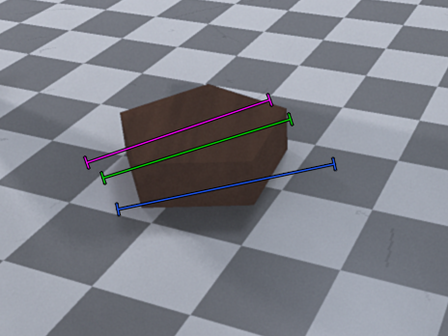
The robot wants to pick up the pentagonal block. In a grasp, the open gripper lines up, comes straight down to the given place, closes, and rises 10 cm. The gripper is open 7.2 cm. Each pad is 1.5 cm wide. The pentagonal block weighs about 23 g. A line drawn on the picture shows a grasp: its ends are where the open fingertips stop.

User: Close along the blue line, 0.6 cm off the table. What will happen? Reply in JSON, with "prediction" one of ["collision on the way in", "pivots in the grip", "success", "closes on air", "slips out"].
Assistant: {"prediction": "success"}
